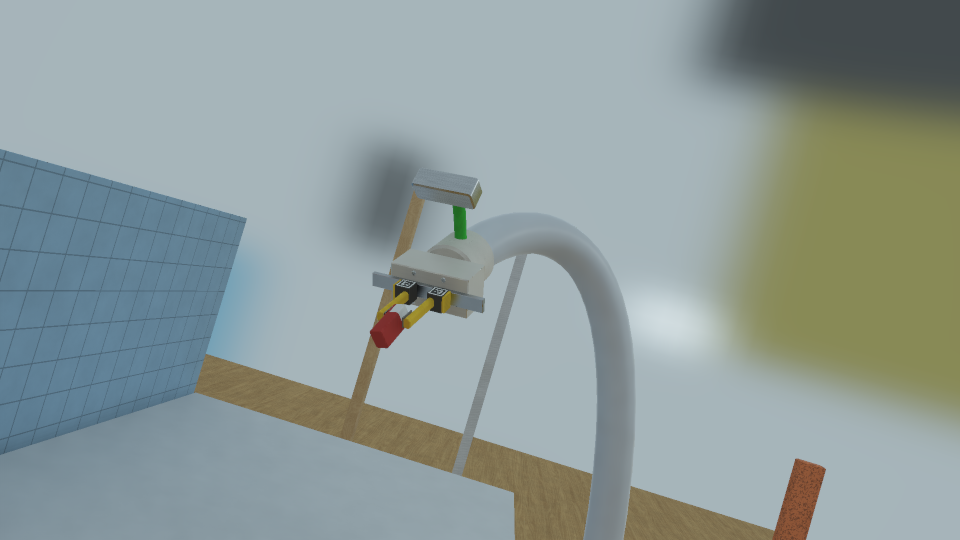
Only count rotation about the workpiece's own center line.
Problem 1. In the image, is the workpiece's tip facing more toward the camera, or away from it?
toward

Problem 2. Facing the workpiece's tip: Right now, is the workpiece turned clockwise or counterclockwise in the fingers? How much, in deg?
counterclockwise, 17°

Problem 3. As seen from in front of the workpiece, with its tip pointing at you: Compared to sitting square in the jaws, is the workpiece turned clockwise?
no

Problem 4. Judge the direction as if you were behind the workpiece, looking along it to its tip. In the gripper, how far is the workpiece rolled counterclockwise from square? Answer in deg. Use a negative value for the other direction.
-17

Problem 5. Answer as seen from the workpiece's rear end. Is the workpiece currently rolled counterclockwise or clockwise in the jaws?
clockwise
